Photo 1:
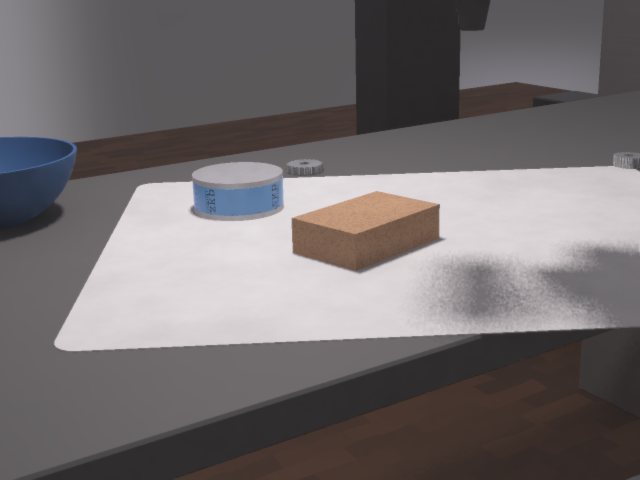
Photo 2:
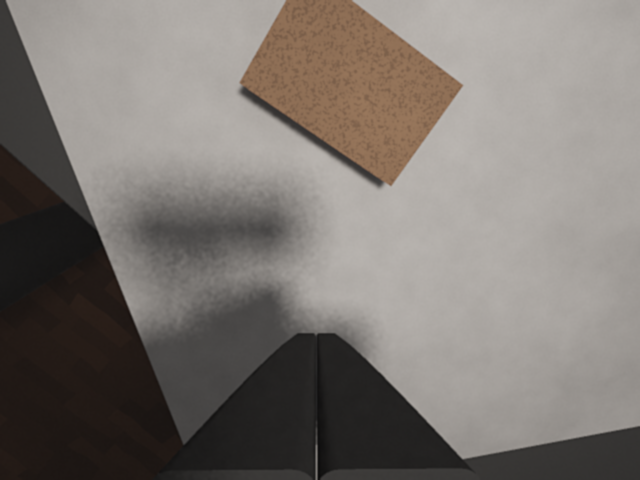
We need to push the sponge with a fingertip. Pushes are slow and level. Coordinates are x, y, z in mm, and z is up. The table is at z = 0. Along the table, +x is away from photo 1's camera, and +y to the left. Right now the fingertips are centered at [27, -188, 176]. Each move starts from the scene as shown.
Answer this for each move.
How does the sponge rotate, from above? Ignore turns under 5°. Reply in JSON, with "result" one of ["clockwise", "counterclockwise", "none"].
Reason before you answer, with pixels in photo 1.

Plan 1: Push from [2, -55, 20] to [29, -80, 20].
Center of mass: [367, 228]
Path: [297, 245] to [330, 234]
The line of the push goes through the center of mass.
That leaves almost no lever to turn it.
Answer: {"result": "none"}

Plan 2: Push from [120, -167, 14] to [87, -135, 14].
Center of mass: [367, 228]
Path: [427, 207] to [394, 219]
The line of the push goes through the center of mass.
That leaves almost no lever to turn it.
Answer: {"result": "none"}

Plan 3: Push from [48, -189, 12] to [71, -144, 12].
Center of mass: [367, 228]
Path: [464, 234] to [406, 227]
Looking along the push, its line passes 25 mm right of the center of mass.
Pushing on the right turns it counterclockwise.
Answer: {"result": "counterclockwise"}
